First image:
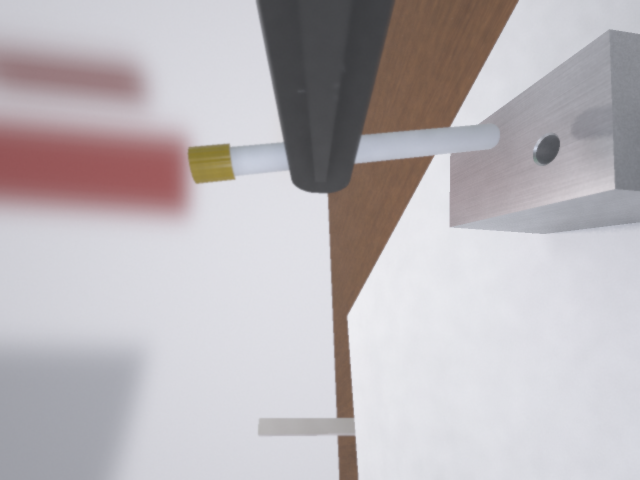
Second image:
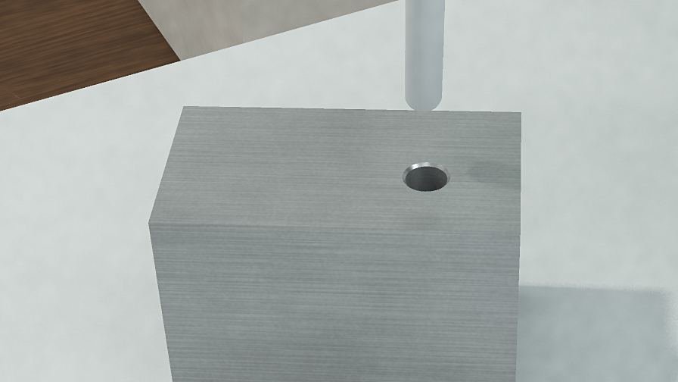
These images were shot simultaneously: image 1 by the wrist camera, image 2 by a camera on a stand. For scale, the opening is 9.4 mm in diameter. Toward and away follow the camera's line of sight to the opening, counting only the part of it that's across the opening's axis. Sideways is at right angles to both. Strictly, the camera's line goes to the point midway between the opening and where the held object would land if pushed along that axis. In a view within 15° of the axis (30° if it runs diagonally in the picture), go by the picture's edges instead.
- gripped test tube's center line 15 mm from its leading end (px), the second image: (424, 50)
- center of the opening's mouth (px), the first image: (545, 149)
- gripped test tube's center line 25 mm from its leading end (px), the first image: (421, 143)
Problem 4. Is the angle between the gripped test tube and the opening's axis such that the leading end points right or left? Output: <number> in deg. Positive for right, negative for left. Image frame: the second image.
-1
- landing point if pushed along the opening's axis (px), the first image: (544, 141)
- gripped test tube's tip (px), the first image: (491, 136)
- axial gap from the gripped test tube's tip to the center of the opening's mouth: 19 mm
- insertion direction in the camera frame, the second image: [0.04, 0.79, 0.61]
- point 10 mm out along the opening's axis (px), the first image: (517, 146)
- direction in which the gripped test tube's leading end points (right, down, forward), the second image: [0.02, 0.65, 0.76]
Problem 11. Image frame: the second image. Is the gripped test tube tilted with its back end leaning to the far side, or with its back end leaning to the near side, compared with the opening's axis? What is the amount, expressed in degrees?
12° to the near side
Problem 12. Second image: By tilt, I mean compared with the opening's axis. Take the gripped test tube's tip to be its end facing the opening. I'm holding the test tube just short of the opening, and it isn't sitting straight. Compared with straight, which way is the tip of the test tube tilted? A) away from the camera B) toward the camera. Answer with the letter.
A
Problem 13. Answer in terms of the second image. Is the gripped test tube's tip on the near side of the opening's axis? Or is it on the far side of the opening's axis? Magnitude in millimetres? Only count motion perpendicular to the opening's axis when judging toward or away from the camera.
3 mm to the far side
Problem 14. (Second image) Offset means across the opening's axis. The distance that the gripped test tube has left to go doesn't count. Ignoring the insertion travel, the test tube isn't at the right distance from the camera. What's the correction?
Bring it closer to the camera.
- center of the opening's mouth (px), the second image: (426, 176)
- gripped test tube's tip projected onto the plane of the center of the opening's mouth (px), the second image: (424, 169)
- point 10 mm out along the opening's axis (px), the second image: (425, 140)
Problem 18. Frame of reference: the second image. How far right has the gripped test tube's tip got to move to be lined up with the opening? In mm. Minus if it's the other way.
0
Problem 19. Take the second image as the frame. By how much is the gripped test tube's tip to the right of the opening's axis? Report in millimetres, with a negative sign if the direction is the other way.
0
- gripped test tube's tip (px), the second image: (423, 99)
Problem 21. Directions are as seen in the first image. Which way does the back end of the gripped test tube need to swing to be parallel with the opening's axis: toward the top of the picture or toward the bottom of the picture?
up
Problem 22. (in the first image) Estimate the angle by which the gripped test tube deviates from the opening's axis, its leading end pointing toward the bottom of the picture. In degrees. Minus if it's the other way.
-10
